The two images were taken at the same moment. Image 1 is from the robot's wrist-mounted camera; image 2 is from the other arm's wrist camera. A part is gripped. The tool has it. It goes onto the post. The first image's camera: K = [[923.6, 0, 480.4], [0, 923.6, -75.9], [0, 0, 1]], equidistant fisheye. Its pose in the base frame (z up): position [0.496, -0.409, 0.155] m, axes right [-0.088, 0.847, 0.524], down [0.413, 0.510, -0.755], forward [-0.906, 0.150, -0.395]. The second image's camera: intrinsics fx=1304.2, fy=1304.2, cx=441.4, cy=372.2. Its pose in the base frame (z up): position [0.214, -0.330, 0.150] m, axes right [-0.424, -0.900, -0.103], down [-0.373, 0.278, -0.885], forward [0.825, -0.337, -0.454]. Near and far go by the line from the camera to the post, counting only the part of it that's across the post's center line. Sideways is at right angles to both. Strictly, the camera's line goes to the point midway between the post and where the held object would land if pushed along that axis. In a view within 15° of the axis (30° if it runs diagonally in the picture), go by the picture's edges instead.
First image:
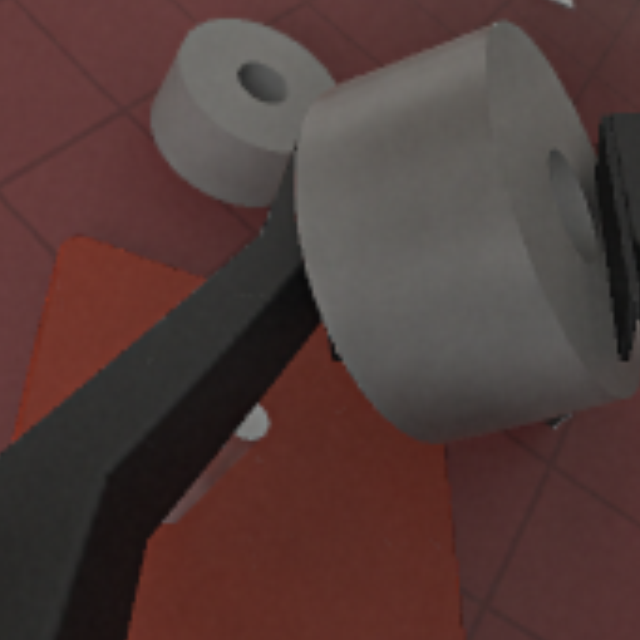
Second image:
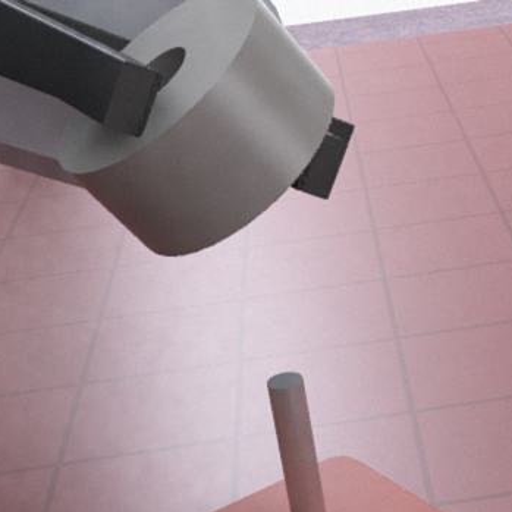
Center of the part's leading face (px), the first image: (400, 261)
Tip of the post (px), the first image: (246, 418)
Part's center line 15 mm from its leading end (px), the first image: (525, 222)
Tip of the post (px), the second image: (284, 380)
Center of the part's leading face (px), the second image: (236, 163)
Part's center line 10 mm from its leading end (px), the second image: (198, 121)
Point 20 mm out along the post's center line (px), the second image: (267, 281)
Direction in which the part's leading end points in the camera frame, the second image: [0.55, 0.59, 0.60]
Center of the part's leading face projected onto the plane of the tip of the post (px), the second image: (277, 383)
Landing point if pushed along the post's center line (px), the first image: (257, 420)
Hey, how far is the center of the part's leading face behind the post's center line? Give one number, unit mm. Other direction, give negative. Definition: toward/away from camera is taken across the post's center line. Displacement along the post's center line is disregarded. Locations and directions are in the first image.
1.0
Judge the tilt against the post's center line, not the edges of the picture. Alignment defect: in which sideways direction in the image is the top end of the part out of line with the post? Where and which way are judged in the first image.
Right
